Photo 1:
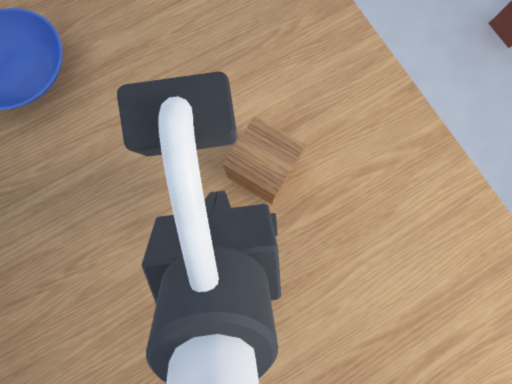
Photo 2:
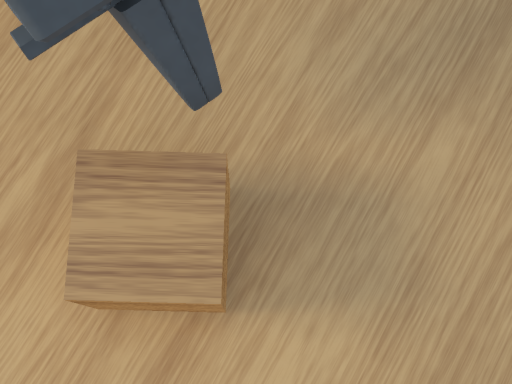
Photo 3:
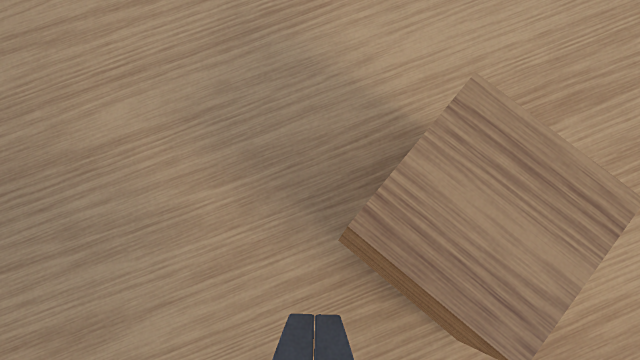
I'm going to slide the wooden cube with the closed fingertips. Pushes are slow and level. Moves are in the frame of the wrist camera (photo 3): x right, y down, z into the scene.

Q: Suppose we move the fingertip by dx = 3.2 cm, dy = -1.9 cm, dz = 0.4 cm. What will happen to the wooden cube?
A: It slides along with almost no turn.
